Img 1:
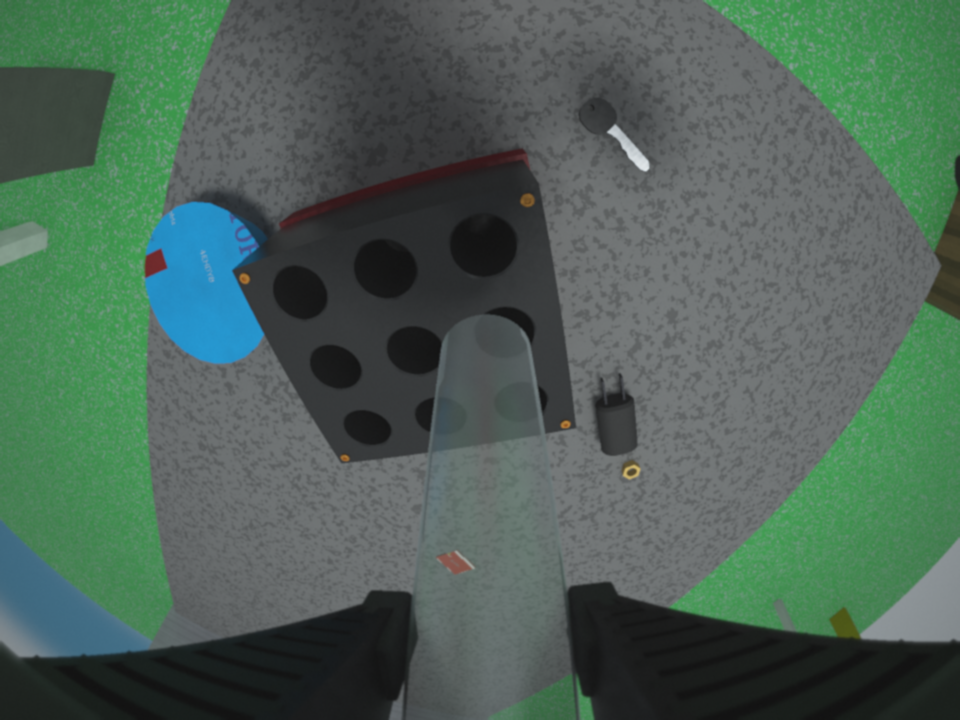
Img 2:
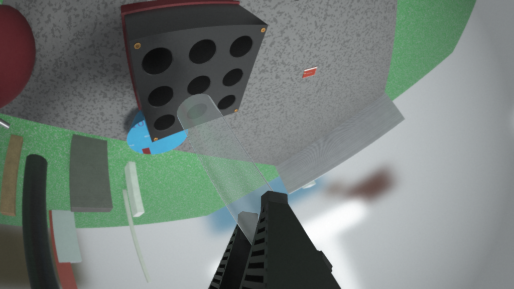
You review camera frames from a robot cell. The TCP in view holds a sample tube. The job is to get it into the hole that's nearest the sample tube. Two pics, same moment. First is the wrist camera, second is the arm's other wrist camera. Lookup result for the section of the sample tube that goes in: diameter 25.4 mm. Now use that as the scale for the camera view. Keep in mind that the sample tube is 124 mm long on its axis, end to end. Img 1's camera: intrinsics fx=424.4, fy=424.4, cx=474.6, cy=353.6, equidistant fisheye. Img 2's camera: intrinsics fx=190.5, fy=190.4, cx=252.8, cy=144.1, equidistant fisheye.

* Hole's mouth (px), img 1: [483, 247]
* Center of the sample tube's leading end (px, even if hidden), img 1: [485, 351]
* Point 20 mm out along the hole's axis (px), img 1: [484, 267]
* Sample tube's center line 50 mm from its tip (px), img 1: [488, 496]
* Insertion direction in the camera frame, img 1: [0.01, -0.57, 0.82]
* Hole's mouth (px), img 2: [157, 62]
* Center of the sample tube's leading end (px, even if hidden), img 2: [194, 107]
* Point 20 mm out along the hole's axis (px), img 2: [163, 75]
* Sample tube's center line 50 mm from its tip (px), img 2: [232, 170]
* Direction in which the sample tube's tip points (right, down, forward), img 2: [-0.54, -0.78, 0.31]
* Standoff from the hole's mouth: 57 mm
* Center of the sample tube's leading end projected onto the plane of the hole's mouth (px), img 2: [169, 61]
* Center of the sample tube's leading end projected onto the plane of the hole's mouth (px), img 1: [484, 270]
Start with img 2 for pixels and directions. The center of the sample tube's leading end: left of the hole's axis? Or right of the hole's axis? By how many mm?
Right, 9 mm
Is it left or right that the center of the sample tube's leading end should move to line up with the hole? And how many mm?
Left, 9 mm
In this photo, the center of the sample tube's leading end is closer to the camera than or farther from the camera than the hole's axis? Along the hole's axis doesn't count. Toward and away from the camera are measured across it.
Farther
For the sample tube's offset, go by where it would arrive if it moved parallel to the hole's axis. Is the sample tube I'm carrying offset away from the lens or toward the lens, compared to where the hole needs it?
It's offset away from the lens.
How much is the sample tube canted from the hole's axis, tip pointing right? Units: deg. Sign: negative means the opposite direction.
0
